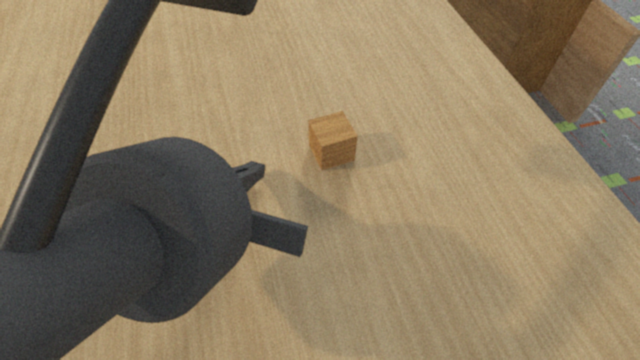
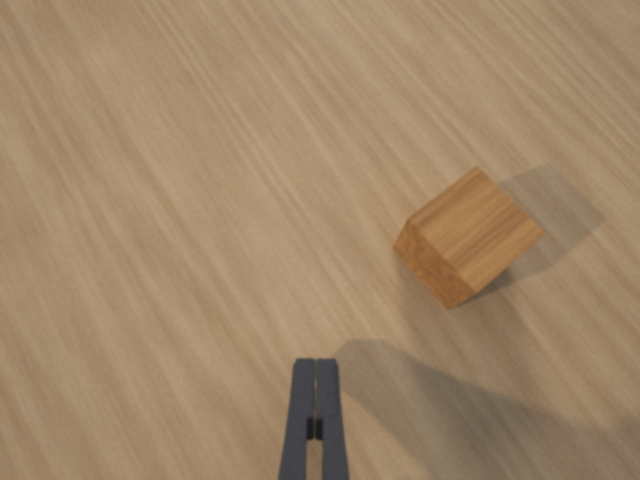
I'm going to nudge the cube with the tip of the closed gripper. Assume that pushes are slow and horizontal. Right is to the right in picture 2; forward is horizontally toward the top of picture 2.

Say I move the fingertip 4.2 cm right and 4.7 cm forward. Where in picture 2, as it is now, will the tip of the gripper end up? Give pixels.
(436, 230)

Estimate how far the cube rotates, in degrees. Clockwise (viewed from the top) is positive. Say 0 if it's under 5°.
31

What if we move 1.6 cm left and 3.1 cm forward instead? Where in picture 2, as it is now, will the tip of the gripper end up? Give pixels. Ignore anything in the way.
(270, 274)
